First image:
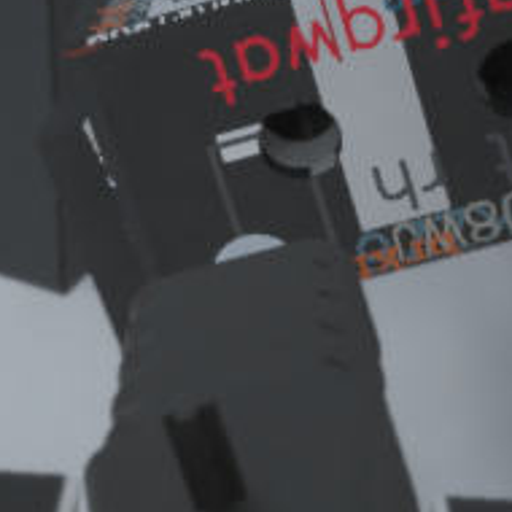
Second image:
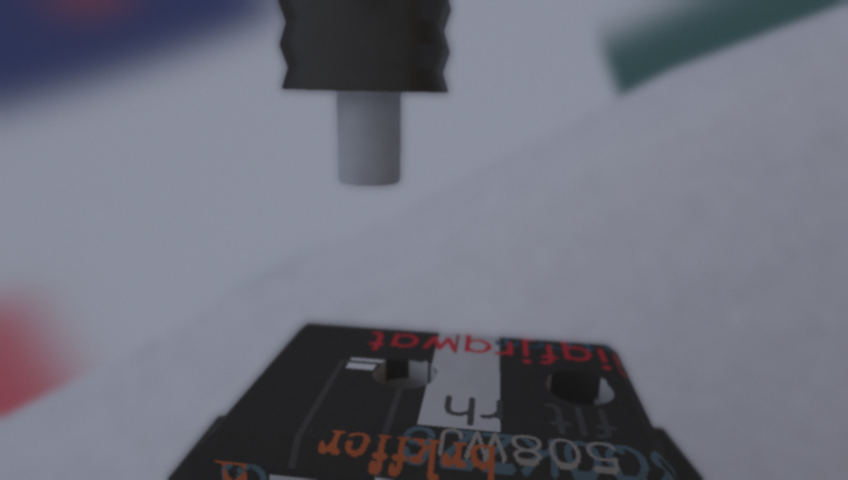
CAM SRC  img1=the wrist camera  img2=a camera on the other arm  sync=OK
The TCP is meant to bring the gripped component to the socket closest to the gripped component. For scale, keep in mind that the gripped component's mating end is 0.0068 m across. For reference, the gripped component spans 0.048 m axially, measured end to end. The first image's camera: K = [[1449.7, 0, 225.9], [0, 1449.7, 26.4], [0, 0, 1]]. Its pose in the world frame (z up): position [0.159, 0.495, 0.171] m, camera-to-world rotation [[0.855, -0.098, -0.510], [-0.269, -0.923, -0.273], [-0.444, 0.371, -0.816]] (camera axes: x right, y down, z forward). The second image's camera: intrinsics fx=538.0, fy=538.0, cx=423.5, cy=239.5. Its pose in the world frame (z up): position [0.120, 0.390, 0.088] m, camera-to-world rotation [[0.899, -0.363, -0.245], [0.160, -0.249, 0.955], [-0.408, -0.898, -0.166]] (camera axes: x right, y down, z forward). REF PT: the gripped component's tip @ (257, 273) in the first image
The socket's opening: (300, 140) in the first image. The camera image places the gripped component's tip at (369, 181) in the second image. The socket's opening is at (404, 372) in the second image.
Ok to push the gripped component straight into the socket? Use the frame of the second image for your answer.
Not yet. Shift the gripped component 4 mm right. Then push it straight in.
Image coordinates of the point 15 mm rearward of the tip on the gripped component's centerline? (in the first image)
(254, 376)
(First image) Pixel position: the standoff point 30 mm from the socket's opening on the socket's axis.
(307, 295)
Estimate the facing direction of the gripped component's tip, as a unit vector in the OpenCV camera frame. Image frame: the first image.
[0.03, -0.29, 0.96]
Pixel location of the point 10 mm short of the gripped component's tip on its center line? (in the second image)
(368, 86)
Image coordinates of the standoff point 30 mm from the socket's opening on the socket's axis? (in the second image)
(407, 115)
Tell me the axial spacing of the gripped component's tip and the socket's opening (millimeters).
23
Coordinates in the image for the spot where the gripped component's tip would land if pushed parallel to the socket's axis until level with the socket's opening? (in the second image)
(370, 372)
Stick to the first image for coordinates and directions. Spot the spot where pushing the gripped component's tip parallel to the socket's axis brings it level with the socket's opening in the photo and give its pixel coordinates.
(260, 159)
